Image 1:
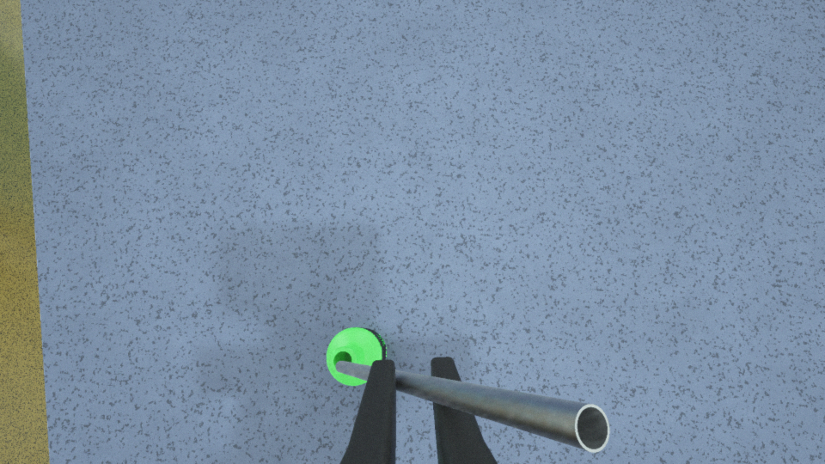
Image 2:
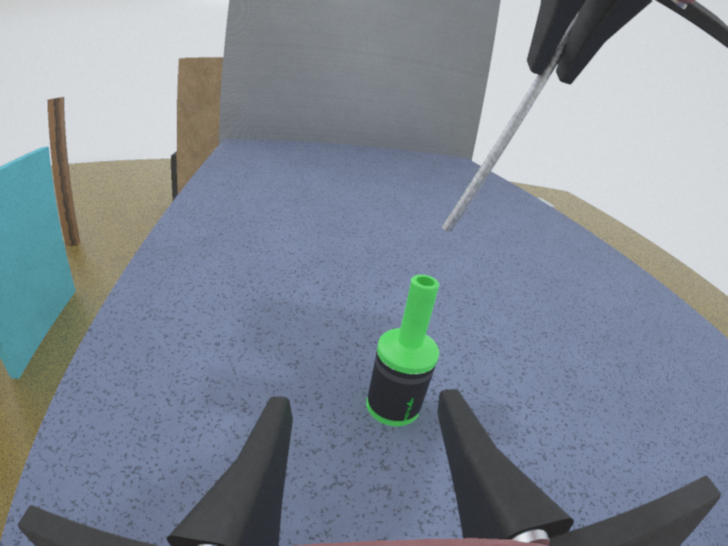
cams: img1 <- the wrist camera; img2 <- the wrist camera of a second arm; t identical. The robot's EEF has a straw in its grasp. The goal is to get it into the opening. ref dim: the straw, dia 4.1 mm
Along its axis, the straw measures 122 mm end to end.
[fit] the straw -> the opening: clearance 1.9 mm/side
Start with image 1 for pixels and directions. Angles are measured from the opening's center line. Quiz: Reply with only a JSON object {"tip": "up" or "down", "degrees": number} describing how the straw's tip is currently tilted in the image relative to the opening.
{"tip": "down", "degrees": 1.7}
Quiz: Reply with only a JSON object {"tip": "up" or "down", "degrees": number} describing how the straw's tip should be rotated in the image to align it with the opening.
{"tip": "up", "degrees": 1.7}
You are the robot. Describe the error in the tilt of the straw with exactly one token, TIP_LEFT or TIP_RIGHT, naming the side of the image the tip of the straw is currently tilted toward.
TIP_LEFT
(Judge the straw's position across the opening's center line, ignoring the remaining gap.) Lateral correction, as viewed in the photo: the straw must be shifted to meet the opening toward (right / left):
Left
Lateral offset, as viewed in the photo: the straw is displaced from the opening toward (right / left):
Right
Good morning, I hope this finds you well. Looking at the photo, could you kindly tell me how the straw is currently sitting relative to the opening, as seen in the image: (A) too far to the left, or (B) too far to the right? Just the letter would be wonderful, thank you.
B
